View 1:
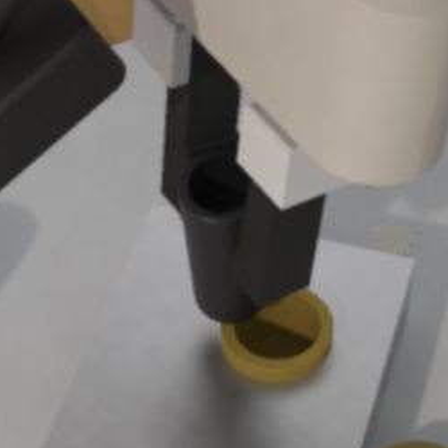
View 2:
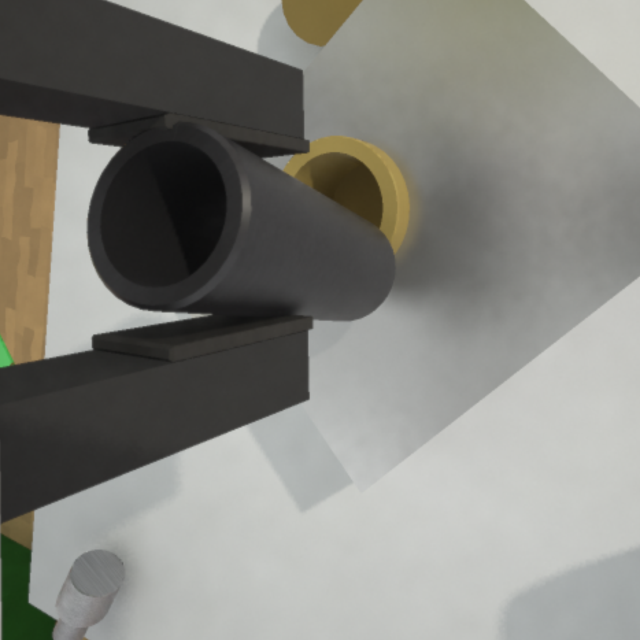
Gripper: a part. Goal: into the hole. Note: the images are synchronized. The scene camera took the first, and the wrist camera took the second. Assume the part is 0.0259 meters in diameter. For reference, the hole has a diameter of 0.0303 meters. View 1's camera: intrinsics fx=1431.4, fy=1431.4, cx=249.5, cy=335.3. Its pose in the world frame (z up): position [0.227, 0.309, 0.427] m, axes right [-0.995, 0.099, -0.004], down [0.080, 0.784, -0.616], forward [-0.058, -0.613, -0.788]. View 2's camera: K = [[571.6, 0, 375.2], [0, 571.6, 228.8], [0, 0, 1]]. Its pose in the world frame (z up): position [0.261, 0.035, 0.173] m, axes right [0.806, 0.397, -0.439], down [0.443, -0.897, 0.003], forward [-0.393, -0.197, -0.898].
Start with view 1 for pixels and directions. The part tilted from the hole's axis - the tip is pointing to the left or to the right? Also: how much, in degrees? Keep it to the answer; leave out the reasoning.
right, 2 degrees
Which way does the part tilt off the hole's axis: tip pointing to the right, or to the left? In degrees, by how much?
right, 2 degrees
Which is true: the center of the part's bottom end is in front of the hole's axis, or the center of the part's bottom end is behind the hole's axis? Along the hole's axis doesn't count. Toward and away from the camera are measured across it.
behind
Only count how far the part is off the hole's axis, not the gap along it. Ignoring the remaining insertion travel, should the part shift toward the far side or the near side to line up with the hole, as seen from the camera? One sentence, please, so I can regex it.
It should shift toward the near side.
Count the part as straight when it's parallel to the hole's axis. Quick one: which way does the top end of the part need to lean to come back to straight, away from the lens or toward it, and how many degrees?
Away from the lens, 13°
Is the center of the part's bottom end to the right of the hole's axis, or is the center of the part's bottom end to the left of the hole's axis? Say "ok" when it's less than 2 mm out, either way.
left
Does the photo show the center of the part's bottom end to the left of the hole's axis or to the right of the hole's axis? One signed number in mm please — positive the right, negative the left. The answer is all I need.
-15.7
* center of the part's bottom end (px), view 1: (231, 290)
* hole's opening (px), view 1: (276, 324)
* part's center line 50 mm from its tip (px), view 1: (223, 217)
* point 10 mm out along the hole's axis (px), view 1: (277, 306)
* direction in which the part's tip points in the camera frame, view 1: [0.03, 0.42, 0.90]
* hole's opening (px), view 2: (331, 208)
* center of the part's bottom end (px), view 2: (345, 268)
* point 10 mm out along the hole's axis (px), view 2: (311, 207)
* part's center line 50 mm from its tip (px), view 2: (239, 236)
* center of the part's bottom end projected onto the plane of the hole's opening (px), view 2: (361, 266)
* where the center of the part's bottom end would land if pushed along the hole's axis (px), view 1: (231, 306)
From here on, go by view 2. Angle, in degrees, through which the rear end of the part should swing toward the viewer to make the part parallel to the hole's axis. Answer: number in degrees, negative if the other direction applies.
-9
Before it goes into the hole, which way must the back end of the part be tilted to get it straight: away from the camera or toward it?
The back end must be tilted 9° away from the camera.
